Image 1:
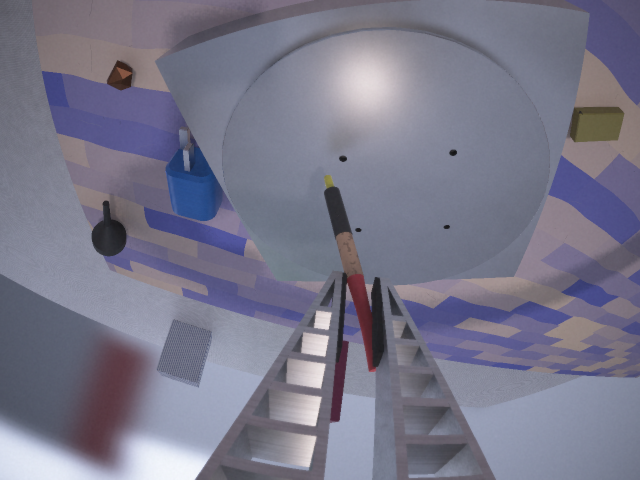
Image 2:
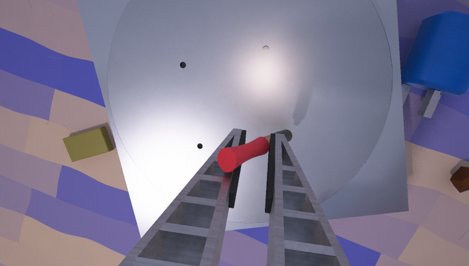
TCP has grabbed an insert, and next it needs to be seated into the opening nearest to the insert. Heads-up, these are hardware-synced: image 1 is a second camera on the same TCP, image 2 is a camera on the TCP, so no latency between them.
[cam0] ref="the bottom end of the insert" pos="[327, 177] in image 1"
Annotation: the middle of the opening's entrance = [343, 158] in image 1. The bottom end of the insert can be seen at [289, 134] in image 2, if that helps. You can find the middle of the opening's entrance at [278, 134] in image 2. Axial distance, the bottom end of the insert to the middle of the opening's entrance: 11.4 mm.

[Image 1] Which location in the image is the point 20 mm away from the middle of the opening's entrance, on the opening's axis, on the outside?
[339, 186]
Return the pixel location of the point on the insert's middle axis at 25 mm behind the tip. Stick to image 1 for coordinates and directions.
[339, 220]
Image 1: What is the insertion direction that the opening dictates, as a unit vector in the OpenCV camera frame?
[0.14, -0.79, 0.60]
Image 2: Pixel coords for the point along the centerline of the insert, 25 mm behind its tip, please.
[278, 138]
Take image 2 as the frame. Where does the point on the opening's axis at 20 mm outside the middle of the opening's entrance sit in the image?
[280, 141]
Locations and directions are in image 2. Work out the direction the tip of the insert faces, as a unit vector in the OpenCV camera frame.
[0.41, -0.11, 0.91]
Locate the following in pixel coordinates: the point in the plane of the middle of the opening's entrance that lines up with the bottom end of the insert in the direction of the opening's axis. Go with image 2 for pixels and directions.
[288, 130]
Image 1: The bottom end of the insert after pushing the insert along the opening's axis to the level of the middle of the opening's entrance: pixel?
[330, 162]
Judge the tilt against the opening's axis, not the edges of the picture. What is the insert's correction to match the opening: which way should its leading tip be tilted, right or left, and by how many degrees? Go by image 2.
Left, 18 degrees
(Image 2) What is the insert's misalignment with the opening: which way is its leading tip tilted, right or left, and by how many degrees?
Right, 18 degrees
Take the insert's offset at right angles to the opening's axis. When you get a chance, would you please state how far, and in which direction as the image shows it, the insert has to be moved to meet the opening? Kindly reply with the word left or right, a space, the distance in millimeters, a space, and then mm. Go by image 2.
left 6 mm
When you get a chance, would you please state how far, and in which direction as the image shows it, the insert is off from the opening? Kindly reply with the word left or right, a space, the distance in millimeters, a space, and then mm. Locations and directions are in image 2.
right 6 mm
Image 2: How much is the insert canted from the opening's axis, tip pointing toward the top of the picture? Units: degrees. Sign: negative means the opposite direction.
-6
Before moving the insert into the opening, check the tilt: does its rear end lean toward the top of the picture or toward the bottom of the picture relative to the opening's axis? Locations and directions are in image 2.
up
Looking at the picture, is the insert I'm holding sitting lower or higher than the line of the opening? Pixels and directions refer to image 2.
higher
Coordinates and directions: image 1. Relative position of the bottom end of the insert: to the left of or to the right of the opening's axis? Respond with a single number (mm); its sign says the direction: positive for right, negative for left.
-6
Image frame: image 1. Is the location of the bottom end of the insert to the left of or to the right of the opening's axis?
left
